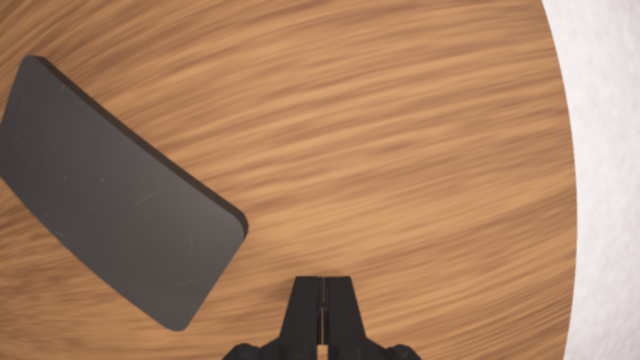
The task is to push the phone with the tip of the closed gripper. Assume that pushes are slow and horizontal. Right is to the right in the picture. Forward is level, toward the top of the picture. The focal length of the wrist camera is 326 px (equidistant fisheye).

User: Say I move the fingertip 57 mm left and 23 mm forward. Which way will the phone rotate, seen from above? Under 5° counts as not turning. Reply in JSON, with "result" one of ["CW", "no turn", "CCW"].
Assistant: {"result": "no turn"}

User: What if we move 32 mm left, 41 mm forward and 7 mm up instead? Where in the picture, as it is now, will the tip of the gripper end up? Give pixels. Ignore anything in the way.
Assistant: (237, 206)
